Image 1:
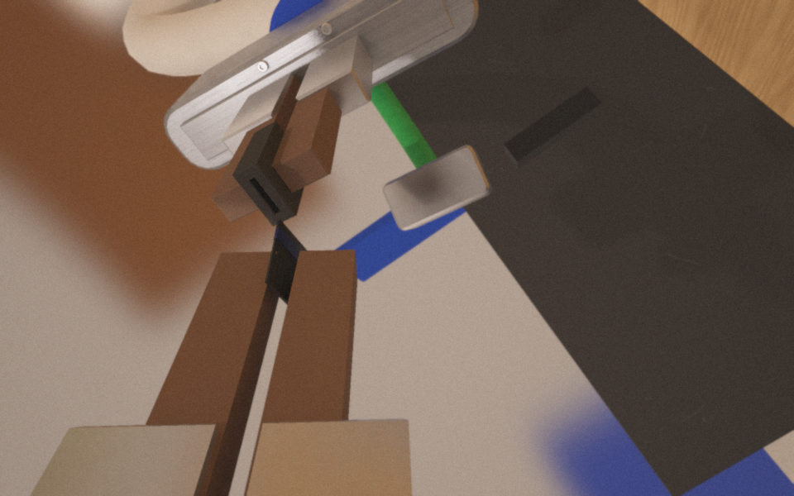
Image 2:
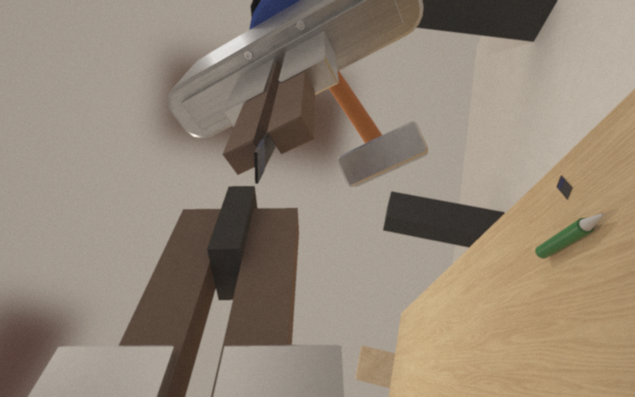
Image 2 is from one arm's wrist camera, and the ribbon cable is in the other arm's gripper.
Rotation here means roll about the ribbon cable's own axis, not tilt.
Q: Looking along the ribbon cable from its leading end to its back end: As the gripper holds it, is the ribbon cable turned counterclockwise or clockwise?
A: Clockwise
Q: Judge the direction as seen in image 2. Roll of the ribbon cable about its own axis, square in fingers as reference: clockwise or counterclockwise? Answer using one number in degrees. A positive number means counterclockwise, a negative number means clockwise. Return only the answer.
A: -31
